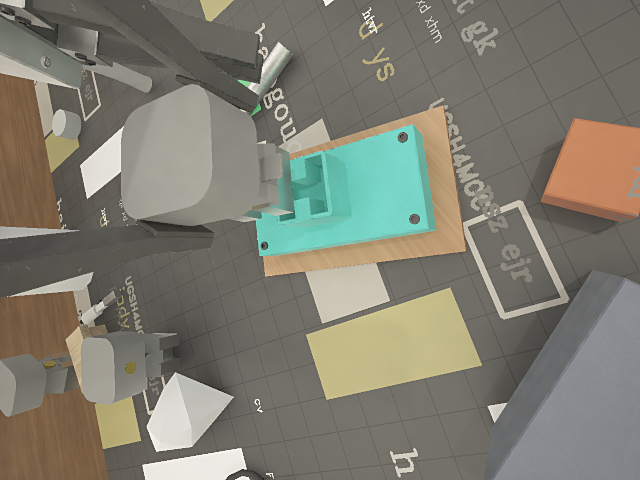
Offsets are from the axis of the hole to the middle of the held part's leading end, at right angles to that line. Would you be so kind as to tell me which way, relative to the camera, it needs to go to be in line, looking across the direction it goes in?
Toward the camera

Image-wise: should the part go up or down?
Up

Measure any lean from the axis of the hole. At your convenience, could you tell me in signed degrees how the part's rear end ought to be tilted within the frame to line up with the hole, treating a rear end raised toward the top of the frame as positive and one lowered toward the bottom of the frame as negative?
-3°

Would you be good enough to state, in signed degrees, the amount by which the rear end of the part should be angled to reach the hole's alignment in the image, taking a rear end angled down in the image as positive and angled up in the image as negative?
+3°

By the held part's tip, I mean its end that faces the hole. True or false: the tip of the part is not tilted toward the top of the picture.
True

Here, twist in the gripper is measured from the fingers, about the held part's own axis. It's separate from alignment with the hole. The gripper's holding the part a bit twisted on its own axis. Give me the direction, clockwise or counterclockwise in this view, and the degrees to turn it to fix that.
Clockwise, 31°
